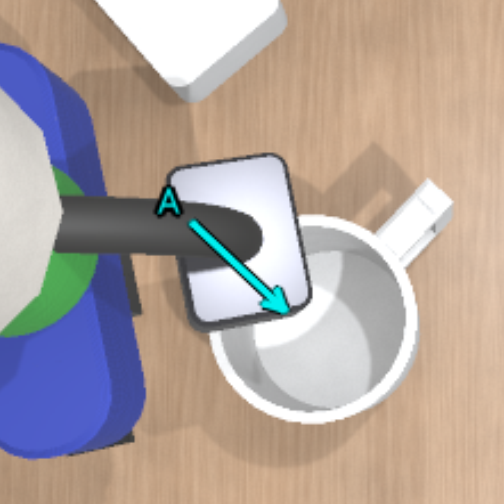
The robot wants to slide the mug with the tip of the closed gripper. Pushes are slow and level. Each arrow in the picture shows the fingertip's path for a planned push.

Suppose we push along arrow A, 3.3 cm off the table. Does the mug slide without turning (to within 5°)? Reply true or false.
false
